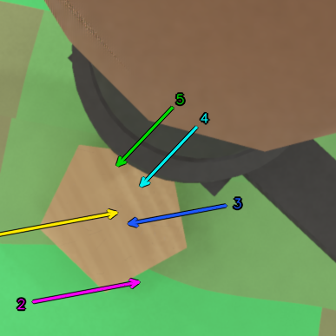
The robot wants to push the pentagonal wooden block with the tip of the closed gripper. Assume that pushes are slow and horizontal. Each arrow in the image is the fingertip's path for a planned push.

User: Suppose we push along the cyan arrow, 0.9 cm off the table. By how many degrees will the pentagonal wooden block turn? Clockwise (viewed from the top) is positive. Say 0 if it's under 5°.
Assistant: 0
